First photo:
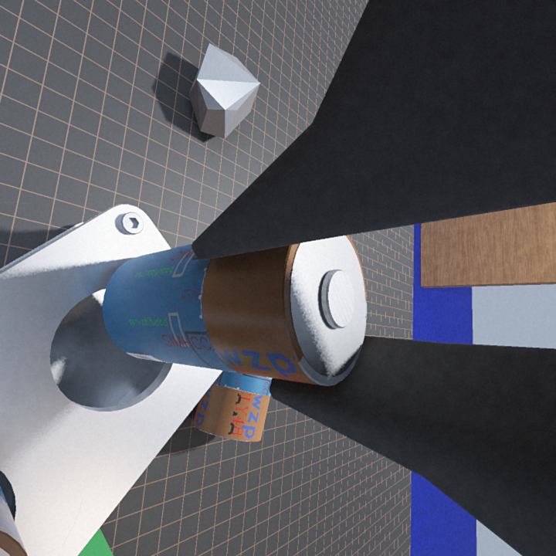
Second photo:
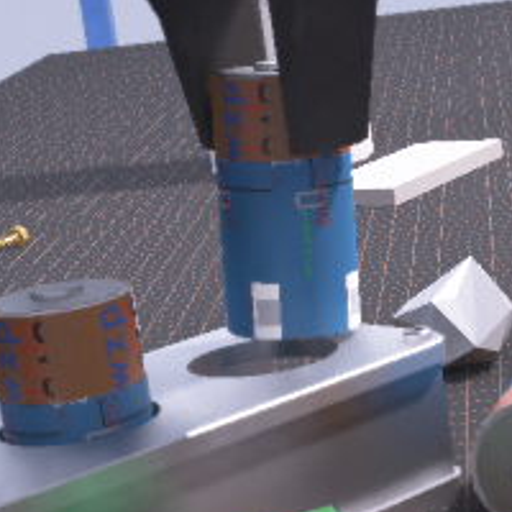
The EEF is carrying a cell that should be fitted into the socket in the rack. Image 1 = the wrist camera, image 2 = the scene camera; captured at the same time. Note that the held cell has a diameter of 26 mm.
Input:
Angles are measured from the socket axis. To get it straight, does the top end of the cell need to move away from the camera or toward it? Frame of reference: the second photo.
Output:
Toward
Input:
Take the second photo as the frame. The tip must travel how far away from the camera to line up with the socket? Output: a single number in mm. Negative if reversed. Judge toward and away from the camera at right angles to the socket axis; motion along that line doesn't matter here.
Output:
-9.8
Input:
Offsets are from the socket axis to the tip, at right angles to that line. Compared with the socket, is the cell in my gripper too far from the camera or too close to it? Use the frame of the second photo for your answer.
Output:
It's too far from the camera.
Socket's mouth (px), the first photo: (122, 347)
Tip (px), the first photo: (155, 305)
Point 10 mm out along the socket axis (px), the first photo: (141, 351)
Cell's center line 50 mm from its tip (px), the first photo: (334, 298)
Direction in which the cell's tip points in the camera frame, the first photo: [-0.79, 0.07, 0.61]
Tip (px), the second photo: (293, 327)
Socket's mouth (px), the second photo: (262, 356)
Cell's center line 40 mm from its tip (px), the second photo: (281, 122)
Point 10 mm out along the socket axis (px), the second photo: (254, 305)
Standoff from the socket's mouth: 2.6 mm
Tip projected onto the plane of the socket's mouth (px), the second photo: (295, 339)
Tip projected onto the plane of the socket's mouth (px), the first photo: (150, 305)
